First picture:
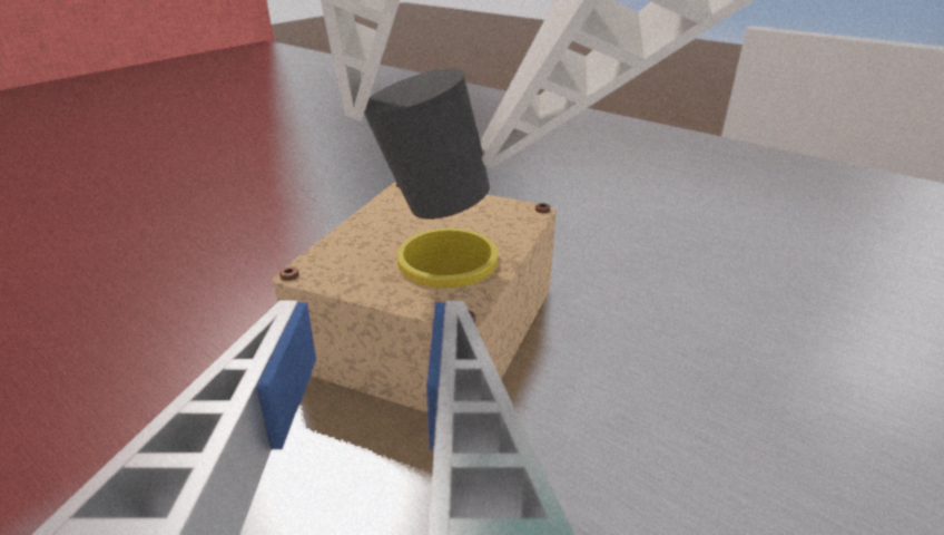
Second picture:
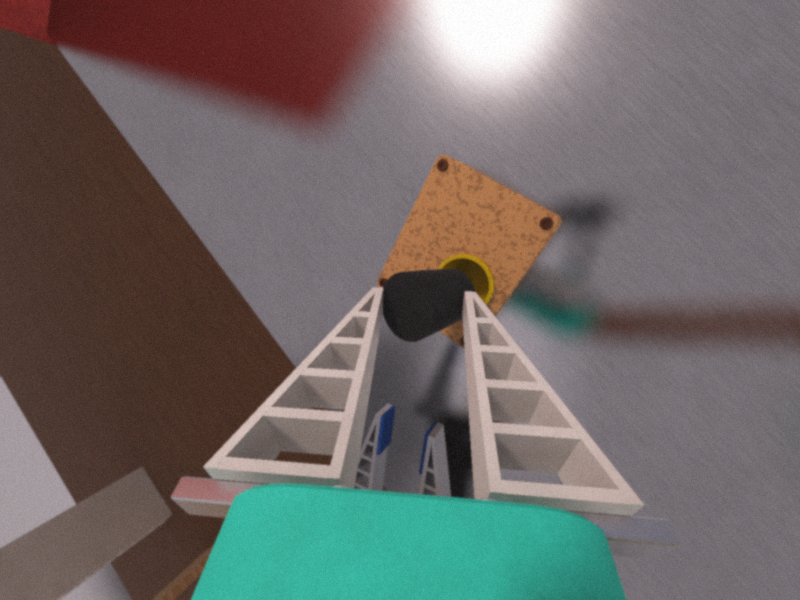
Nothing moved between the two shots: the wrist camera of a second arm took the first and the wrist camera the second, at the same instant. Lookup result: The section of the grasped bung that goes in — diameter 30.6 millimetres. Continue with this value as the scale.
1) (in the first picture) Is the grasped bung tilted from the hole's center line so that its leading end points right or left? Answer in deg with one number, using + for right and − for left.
+16
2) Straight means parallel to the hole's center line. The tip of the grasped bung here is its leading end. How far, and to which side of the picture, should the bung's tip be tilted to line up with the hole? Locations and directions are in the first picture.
16° to the left
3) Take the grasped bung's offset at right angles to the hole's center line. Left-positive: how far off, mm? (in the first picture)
-1.4 mm
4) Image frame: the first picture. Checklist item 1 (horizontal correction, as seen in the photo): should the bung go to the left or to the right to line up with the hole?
Left
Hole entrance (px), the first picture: (447, 251)
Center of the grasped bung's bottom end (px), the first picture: (450, 196)
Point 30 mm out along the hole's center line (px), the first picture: (445, 172)
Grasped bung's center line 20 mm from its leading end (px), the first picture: (430, 142)
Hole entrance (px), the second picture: (462, 284)
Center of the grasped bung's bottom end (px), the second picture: (452, 294)
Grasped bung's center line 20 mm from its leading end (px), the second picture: (429, 301)
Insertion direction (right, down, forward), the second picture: [0.45, -0.21, 0.87]
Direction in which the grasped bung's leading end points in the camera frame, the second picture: [0.68, -0.17, 0.71]
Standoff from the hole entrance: 21.7 mm
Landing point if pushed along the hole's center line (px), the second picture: (464, 287)
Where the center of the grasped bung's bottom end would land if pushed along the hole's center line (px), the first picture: (451, 253)
